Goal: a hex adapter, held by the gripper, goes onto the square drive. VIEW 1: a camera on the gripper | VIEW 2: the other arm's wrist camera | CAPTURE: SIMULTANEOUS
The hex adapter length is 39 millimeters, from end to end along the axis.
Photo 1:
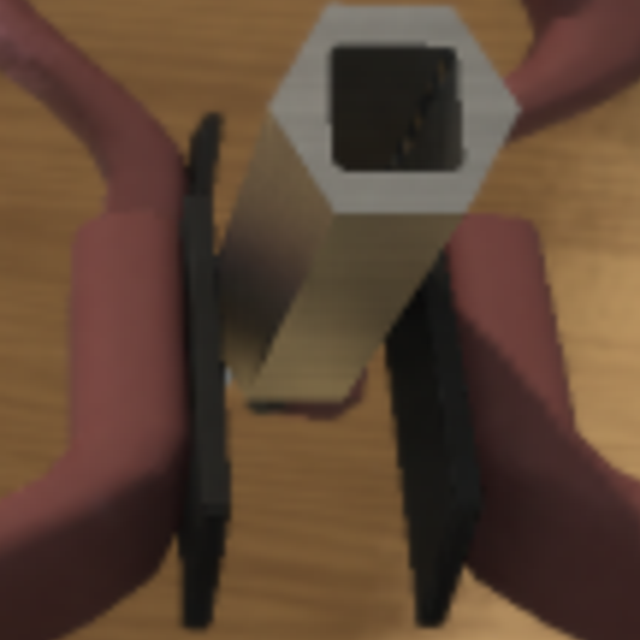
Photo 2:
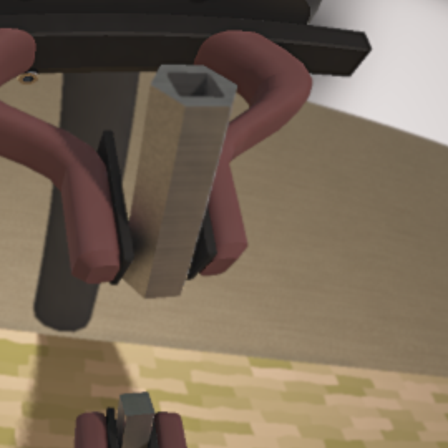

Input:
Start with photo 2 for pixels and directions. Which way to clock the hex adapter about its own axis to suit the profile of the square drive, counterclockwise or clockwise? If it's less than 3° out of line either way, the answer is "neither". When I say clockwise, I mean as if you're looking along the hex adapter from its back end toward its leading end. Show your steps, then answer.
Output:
Across its leading end, its midline runs from [121, 277] to [186, 272]
Matched to the square drive, that would run from [121, 276] to [186, 273]
So it's rolled about 1° counterclockwise
Answer: neither

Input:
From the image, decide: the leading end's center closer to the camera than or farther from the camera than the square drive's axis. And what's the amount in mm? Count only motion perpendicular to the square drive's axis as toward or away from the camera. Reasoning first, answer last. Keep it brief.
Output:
Leading end at [154, 274], square drive at [137, 403]
Gap along the axis ≈ 30.8 mm
Pushed straight on, it lands at [136, 397]
Its miss has a component of 6.1 px farther from the camera
Scale that way ≈ 3.4 px/mm
Offset = 6.1 / 3.4 = 1.8 mm
Answer: Farther, 1.8 mm

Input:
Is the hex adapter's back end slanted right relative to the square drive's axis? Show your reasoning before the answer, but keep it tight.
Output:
Leading end at [154, 274]
30 mm back along its center line: [184, 135]
If it were straight, that would be at [171, 114]
The difference has a component of 14.8 px right
At about 6.65 px/mm, that's 14.8 / 6.65 = 2.2 mm
Its back end leans asin(2.2 / 30) = 4° that way, so its leading end points left
Answer: Yes

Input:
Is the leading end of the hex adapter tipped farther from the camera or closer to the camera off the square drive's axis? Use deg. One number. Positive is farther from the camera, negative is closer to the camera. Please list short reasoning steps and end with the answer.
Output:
If it were straight, the hex adapter would be seen about 57° from end-on
It's seen about 44° from end-on
Its back end leans 57 - 44 = 13° closer to the camera, so its leading end points farther from the camera
Answer: 13
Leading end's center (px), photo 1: [292, 318]
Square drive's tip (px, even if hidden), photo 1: [246, 312]
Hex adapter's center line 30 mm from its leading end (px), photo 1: [367, 166]
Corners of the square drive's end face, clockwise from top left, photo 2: [119, 394], [148, 391], [155, 413], [125, 416]
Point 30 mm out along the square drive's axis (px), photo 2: [154, 284]
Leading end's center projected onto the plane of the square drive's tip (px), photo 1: [241, 334]

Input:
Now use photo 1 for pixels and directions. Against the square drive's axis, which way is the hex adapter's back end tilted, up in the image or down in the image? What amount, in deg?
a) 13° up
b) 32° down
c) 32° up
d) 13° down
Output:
a
